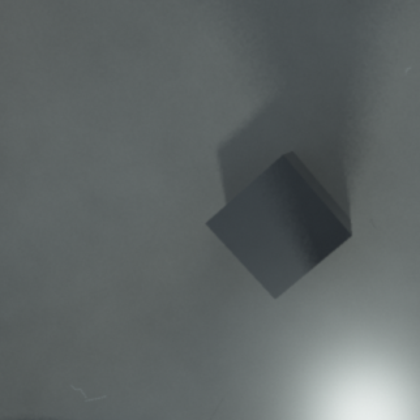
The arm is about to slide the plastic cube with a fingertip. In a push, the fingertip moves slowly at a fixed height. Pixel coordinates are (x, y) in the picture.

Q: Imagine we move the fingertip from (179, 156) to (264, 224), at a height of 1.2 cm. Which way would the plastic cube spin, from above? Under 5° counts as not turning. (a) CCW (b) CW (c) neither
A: a
